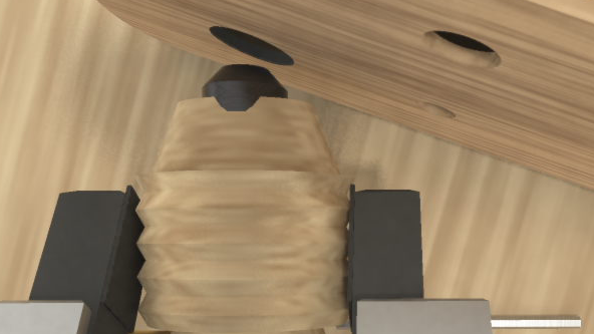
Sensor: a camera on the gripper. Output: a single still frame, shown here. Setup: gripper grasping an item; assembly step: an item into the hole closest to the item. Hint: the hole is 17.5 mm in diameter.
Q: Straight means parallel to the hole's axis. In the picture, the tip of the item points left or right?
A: left
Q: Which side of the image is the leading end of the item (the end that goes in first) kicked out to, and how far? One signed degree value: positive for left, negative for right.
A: 18°
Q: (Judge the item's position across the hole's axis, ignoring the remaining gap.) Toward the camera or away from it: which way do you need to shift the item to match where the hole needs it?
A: Away
